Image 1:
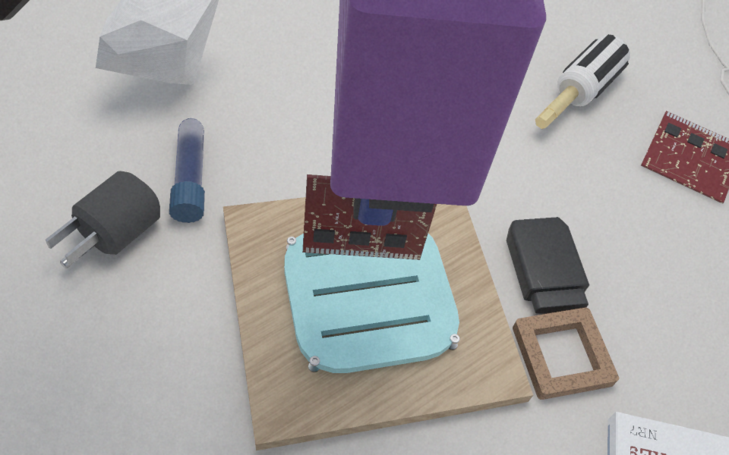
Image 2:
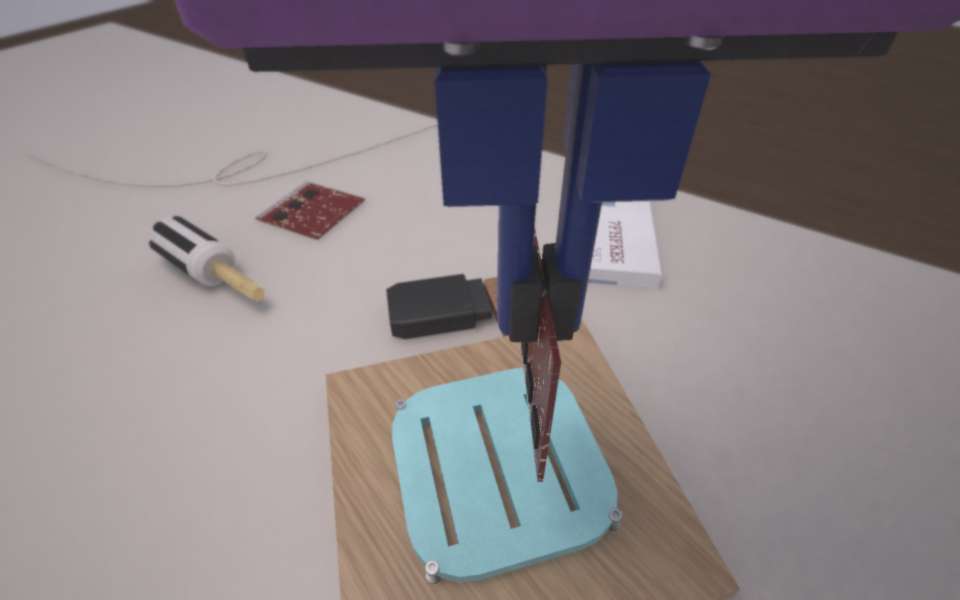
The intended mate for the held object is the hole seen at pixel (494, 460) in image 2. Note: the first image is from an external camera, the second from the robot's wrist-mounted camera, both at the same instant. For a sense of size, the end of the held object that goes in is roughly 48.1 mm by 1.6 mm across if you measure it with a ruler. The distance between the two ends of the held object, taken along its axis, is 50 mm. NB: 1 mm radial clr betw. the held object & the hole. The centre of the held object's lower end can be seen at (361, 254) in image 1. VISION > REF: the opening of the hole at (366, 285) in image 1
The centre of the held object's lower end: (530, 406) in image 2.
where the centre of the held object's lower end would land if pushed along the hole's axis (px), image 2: (524, 475)
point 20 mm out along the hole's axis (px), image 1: (371, 263)
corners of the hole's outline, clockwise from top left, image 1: (312, 289), (417, 275), (419, 281), (313, 296)
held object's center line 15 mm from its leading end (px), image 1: (365, 234)

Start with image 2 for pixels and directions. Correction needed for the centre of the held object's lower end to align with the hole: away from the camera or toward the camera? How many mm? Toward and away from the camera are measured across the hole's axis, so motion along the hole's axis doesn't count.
5 mm away
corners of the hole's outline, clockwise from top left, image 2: (472, 406), (481, 404), (521, 526), (510, 529)
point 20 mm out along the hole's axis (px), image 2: (494, 430)

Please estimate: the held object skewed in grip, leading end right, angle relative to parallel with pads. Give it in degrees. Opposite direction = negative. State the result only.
0

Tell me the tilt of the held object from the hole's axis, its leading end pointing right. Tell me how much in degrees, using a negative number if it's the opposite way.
0
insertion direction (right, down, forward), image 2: [0.01, 0.72, 0.69]
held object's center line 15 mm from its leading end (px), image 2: (533, 374)
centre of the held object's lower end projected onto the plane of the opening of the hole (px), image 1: (352, 304)

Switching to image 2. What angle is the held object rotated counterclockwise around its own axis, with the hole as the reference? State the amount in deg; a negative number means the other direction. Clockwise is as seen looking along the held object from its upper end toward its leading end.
-13

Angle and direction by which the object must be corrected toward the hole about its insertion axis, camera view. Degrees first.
13° counterclockwise
